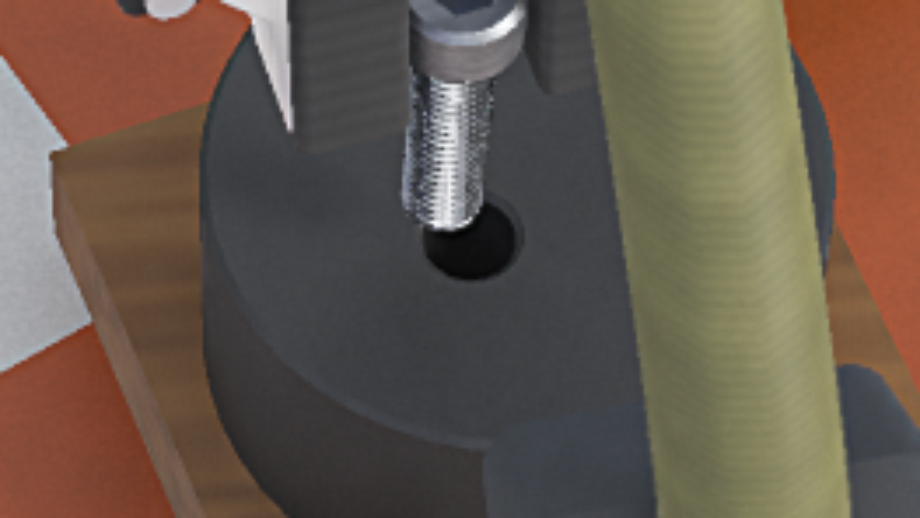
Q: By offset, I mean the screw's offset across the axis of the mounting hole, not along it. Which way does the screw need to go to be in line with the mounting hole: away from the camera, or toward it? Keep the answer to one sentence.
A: It needs to go away from the camera.
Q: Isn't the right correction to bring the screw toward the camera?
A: No
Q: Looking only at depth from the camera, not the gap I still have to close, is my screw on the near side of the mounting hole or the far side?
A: It's on the near side.
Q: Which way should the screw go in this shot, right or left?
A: It should go right.
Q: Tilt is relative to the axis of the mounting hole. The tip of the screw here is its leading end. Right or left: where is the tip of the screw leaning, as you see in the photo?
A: left
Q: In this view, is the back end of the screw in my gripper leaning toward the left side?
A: No
